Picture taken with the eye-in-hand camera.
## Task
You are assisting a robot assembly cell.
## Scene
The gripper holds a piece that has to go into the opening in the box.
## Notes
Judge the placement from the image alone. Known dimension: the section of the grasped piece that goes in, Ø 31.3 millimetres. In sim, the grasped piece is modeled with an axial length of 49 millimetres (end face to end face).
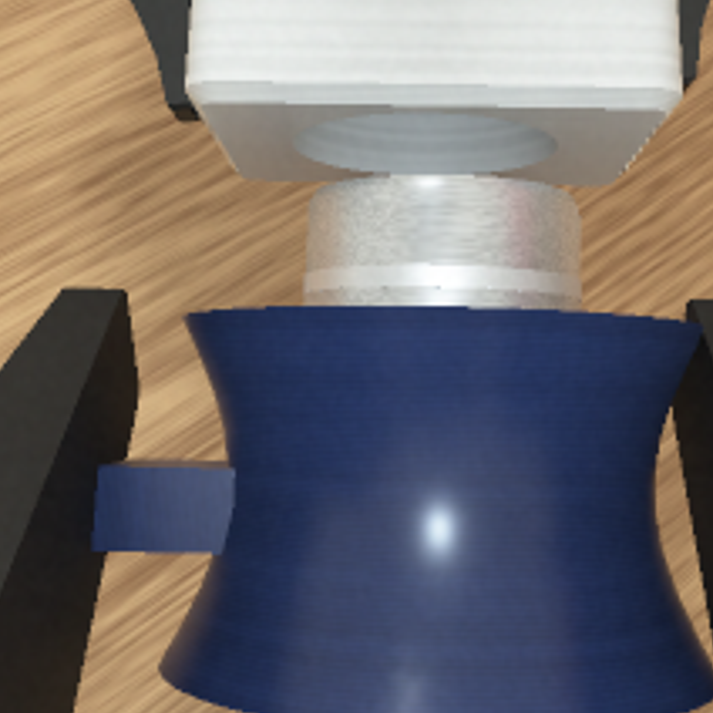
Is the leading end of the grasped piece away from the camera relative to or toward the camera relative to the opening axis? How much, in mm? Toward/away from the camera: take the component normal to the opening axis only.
2.7 mm toward

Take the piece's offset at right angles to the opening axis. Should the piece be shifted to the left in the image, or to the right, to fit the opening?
It should be shifted to the left.

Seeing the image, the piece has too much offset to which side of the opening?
The right

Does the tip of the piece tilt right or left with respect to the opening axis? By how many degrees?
0°

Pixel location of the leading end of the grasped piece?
(442, 197)

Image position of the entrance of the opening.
(424, 147)

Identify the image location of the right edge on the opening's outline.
(557, 148)

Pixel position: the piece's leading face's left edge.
(315, 195)

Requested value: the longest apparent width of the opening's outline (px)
266

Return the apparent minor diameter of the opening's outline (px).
62

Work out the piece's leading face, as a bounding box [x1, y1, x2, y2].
[315, 174, 571, 215]

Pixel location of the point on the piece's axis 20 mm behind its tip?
(440, 375)

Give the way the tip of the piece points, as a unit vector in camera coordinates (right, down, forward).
[0.02, -0.96, 0.28]

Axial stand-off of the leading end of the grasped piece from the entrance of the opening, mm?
6.5 mm

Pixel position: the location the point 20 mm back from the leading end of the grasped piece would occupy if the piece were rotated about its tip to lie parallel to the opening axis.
(441, 375)
